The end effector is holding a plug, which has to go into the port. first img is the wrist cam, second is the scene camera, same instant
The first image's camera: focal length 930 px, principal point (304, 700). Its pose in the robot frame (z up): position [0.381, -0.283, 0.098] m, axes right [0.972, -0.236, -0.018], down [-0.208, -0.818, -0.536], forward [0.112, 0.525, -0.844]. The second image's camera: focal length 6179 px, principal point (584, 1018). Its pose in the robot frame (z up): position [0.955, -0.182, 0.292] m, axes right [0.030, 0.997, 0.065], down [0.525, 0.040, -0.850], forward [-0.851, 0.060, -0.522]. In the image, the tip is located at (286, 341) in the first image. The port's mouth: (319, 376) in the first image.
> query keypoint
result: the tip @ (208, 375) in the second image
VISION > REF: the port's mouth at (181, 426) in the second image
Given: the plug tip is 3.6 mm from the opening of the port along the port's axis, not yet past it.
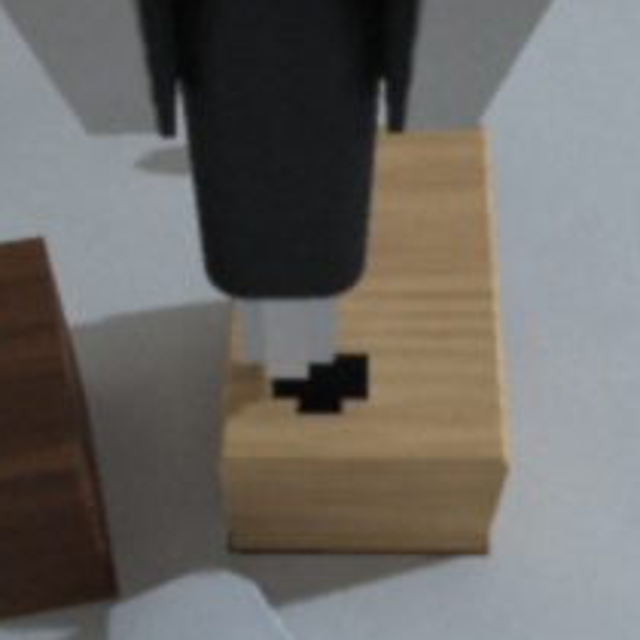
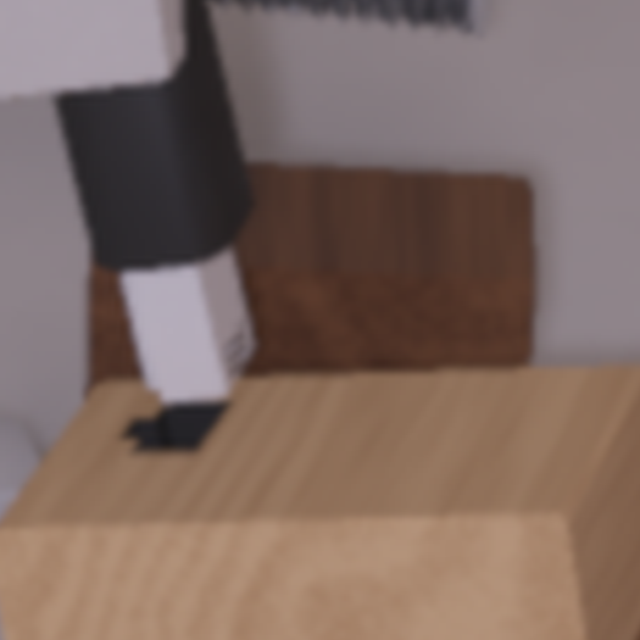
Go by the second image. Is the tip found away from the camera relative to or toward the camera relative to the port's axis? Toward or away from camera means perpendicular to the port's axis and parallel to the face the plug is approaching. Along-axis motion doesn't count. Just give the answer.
away
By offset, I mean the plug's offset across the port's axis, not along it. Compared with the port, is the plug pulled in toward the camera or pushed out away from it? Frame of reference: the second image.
Pushed out
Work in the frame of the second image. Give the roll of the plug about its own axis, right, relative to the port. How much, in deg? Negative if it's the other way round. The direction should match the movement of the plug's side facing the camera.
3
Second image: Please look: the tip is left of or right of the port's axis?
right
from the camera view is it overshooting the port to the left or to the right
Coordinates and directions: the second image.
to the right
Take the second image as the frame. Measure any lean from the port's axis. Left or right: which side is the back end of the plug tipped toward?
Left
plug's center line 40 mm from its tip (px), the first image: (279, 19)
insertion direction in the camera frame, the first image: [0.02, 0.35, 0.94]
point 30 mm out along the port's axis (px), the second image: (128, 142)
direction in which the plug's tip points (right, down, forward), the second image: [0.19, 0.85, 0.49]
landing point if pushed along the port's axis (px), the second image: (214, 408)
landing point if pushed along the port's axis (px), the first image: (287, 361)
